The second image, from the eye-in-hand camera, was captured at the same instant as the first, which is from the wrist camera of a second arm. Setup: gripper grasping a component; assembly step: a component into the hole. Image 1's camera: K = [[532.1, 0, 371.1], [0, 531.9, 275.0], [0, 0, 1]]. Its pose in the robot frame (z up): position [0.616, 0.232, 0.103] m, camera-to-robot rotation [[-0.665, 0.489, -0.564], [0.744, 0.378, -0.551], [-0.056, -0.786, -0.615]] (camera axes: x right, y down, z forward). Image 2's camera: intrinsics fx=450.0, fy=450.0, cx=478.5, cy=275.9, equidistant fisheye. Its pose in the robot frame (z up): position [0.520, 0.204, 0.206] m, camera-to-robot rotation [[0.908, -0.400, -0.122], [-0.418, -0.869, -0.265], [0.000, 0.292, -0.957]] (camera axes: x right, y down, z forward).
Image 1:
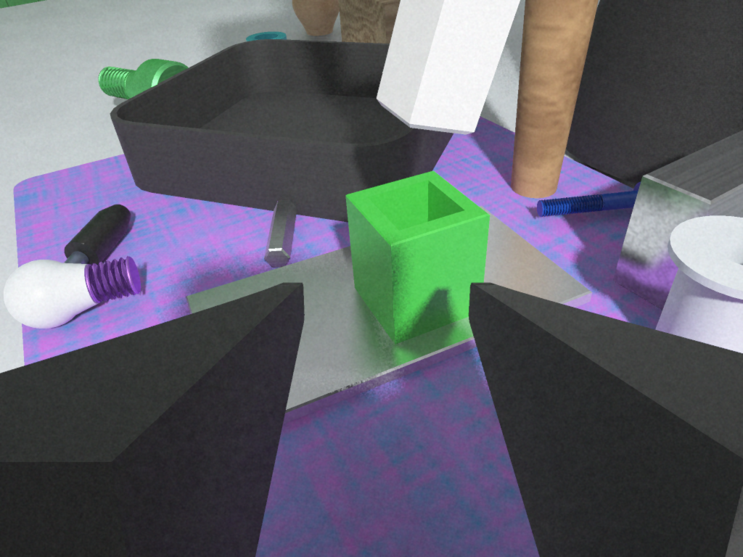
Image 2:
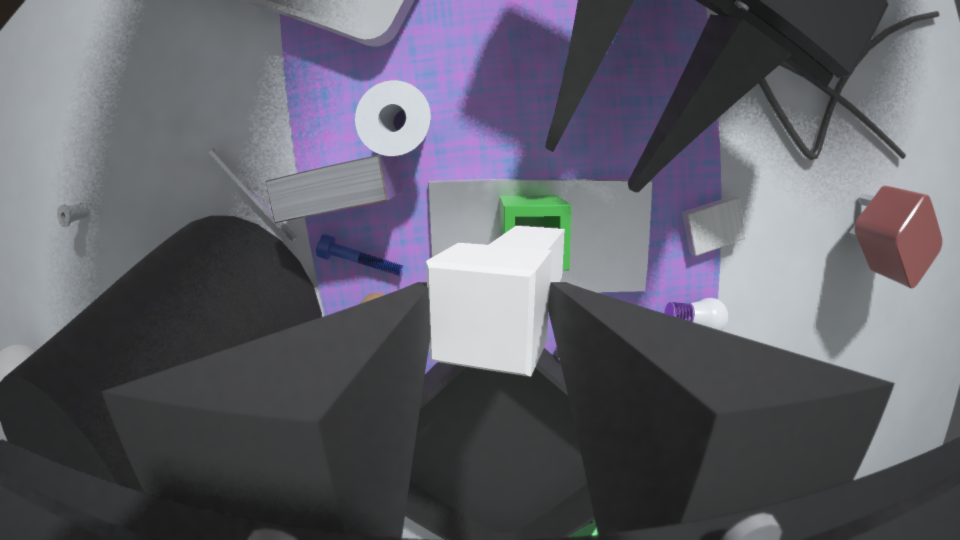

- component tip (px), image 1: (423, 119)
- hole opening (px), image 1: (414, 203)
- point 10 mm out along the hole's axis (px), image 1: (414, 166)
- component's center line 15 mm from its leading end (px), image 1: (443, 49)
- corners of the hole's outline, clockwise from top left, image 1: (367, 197), (428, 180), (465, 210), (399, 230)
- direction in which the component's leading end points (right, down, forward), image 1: [-0.24, 0.83, 0.50]
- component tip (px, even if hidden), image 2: (539, 250)
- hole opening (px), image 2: (537, 238)
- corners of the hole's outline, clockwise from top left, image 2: (515, 216), (560, 216), (559, 260), (515, 261)
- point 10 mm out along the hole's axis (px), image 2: (541, 244)
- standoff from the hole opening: 21.2 mm
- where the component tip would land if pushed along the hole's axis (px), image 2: (532, 237)
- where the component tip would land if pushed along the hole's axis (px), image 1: (422, 202)
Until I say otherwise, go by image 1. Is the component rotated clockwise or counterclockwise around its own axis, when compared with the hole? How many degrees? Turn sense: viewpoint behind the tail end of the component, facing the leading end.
1 degree clockwise
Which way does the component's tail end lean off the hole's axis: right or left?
right
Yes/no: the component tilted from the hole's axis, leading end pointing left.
yes
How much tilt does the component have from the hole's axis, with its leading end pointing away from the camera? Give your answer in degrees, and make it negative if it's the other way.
-9
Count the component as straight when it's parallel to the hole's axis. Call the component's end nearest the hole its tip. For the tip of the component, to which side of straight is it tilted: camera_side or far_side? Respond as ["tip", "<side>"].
["tip", "camera_side"]
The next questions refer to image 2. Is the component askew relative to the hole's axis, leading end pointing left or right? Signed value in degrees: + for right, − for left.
19
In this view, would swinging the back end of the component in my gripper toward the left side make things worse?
Yes
